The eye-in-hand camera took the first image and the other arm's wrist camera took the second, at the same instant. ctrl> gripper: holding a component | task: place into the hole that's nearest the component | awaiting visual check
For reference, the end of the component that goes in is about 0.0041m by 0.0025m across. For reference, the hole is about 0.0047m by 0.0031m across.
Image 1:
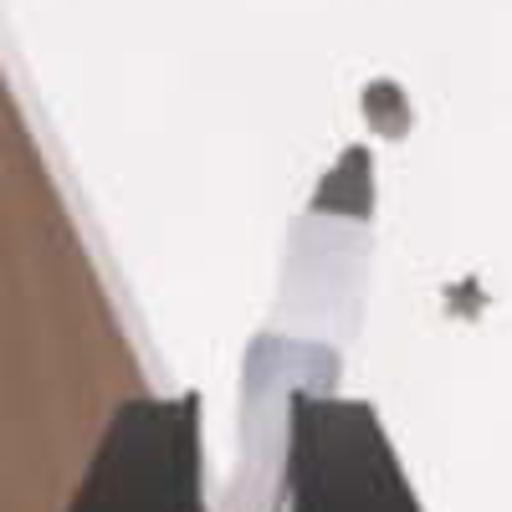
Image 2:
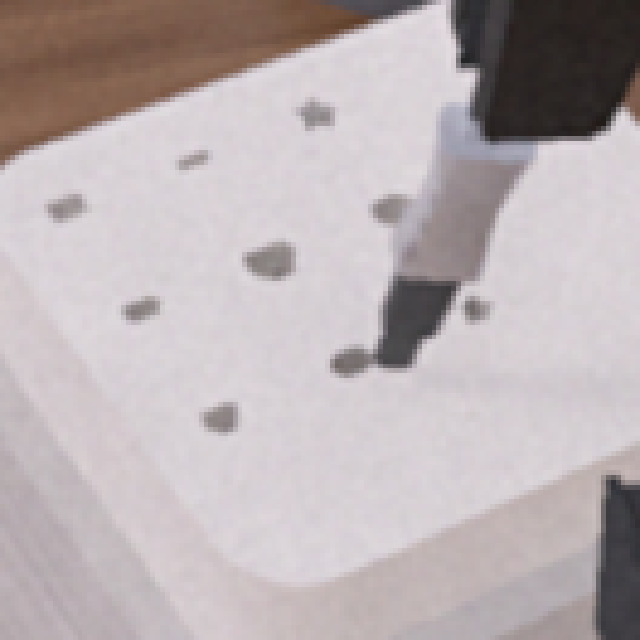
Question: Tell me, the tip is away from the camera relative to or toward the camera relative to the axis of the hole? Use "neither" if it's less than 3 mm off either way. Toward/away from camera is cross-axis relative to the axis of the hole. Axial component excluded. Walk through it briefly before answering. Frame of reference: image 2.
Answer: Image 2: tip at [393, 359], hole at [351, 361]
Image 1: tip at [355, 170], hole at [387, 111]
Let g be the gap along the axis, d the offset away from image 2's camera, and s the offset to the right in image 2
s ≈ 3.9 mm
In image 2 it looks 1.0 mm out along the axis: 0.65 g + 0.76 d - 0.01 s = 1.0
In image 1 it looks -2.7 mm across the axis (right is positive): 0.88 d - 0.48 s = -2.7
Solving: g = 2.7 mm, d = -0.9 mm
So: neither
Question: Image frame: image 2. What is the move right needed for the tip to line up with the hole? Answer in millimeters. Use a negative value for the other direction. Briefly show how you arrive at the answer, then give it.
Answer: Tip at [393, 359], hole at [351, 361]
Gap along the axis ≈ 2.7 mm
Pushed straight in, it lands at [389, 377]
Its miss has a component of 40.0 px right
Scale that way ≈ 10.34 px/mm
Offset = 40.0 / 10.34 = 3.9 mm
So: -3.9
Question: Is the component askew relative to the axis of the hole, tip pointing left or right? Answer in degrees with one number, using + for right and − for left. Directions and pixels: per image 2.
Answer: -6
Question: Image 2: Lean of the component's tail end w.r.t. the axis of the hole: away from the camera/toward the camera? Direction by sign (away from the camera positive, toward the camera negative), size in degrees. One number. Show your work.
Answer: If it were straight, the component would be seen about 41° from end-on
It's seen about 35° from end-on
Its tail end leans 41 - 35 = 6° toward the camera, so its tip points away from the camera
So: -6
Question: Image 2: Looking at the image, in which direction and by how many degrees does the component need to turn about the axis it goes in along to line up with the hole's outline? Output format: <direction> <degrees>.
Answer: counterclockwise 29
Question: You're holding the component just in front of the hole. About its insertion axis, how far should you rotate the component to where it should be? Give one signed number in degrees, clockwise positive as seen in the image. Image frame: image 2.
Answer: -29°
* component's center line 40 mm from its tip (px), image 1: [278, 434]
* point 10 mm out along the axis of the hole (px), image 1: [393, 158]
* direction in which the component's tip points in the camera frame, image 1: [0.14, -0.47, 0.87]
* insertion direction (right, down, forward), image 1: [0.00, -0.42, 0.91]
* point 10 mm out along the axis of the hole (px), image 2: [366, 293]
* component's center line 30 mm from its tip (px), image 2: [470, 175]
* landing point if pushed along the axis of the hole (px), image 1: [353, 158]
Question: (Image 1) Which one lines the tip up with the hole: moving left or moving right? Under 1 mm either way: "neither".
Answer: right
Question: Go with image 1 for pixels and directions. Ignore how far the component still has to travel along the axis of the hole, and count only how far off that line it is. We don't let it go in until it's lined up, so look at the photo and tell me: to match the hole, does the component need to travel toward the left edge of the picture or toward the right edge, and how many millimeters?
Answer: Toward the right edge, 2.6 mm
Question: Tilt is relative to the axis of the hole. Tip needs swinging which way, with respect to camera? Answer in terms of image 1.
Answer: Away from the camera.
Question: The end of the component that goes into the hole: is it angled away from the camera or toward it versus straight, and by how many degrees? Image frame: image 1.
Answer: Toward the camera, 2°
